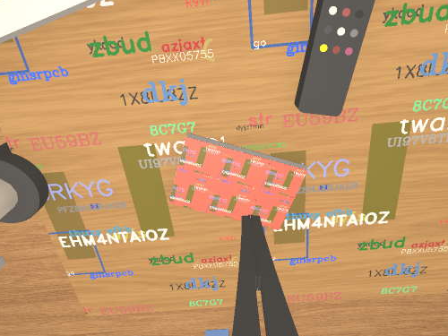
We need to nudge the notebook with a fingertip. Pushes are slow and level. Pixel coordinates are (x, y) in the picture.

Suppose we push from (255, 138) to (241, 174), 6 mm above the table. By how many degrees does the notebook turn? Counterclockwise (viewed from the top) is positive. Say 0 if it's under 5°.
0
